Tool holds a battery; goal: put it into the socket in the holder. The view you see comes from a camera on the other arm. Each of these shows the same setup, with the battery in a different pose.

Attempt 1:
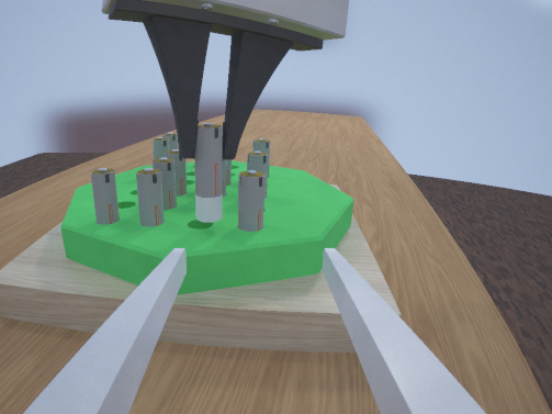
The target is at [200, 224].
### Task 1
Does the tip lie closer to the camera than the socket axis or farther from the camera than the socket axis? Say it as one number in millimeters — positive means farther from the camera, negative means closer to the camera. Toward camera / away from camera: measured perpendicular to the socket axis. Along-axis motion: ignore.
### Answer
-7.3

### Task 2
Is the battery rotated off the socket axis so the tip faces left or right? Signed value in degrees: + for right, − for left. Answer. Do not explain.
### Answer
0

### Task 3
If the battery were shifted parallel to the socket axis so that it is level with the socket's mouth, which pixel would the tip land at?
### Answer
[209, 228]

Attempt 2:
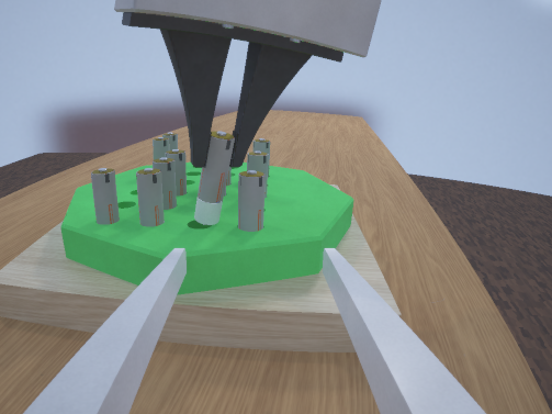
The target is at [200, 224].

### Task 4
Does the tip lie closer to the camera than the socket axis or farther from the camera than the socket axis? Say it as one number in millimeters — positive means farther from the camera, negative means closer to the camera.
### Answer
1.6

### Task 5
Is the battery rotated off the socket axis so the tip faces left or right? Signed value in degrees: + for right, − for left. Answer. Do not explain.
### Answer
-9

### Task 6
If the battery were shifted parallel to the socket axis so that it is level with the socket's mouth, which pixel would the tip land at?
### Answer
[206, 222]

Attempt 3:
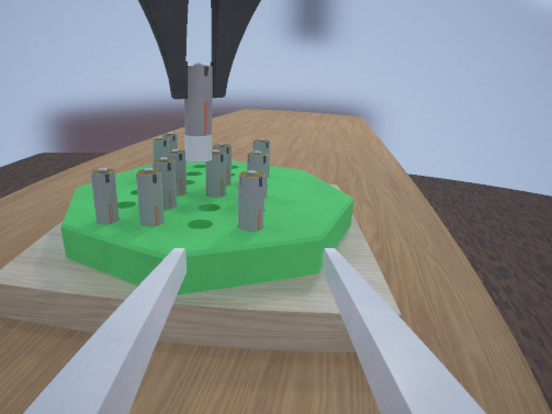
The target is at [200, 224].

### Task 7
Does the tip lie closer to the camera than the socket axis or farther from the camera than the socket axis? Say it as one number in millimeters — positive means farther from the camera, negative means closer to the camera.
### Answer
0.0

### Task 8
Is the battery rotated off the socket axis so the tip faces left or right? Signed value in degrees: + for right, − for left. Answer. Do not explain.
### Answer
0

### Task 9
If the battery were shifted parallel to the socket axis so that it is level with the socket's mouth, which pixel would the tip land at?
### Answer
[200, 224]

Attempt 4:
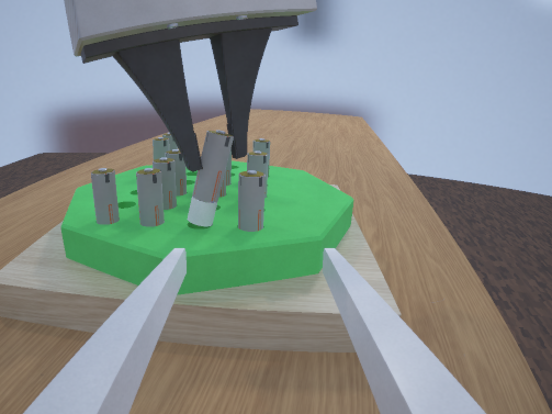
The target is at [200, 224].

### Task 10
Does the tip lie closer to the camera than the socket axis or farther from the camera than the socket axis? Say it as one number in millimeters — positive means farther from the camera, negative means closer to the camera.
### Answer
-4.3

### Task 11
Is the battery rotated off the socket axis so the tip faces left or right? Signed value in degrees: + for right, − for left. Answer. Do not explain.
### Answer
-14

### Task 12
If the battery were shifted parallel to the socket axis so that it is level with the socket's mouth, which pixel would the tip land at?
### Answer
[199, 227]

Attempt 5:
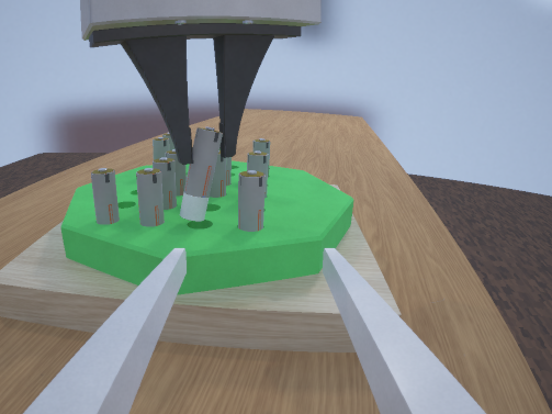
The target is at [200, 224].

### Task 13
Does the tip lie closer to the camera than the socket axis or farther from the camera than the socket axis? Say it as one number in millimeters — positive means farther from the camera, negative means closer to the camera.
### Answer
0.8

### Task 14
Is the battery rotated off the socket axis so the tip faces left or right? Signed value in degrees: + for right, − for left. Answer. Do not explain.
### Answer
-13

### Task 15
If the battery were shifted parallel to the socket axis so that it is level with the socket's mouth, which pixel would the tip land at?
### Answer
[192, 223]

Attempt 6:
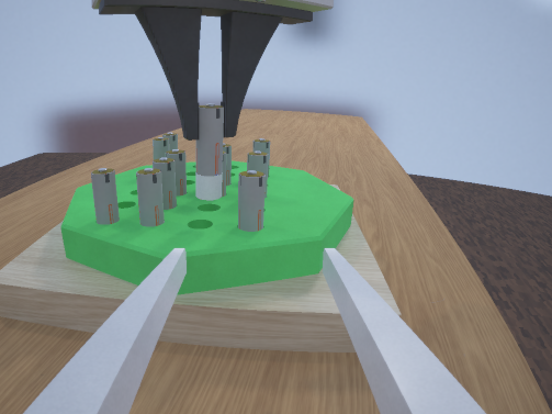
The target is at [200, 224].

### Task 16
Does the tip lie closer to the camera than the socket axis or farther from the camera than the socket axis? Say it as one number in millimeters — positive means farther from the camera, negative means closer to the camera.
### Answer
1.8

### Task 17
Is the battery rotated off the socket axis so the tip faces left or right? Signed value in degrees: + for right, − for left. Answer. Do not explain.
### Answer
-1

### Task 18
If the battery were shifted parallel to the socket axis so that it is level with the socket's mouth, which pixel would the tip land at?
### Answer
[209, 222]

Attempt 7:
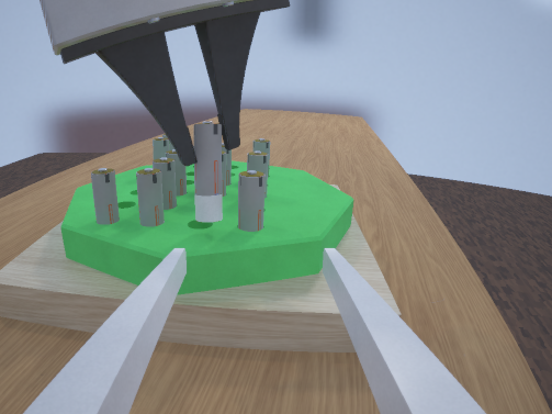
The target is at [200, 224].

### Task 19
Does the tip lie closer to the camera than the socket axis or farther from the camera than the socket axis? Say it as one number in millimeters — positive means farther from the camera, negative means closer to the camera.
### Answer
-13.1

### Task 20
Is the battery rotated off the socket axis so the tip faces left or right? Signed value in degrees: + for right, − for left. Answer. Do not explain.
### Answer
0

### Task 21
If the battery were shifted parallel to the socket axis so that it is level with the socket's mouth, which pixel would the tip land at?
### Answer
[209, 232]

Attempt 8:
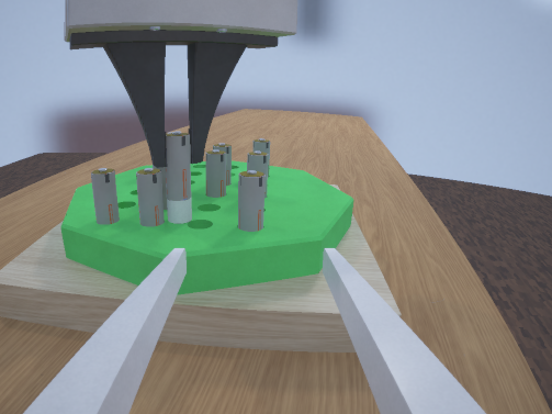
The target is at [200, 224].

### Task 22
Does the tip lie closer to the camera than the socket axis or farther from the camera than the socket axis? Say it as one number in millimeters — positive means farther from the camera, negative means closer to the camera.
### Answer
8.0

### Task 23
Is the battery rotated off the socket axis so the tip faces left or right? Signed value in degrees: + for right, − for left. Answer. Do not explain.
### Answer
0

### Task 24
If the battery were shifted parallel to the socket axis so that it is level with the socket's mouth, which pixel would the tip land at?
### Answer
[180, 220]
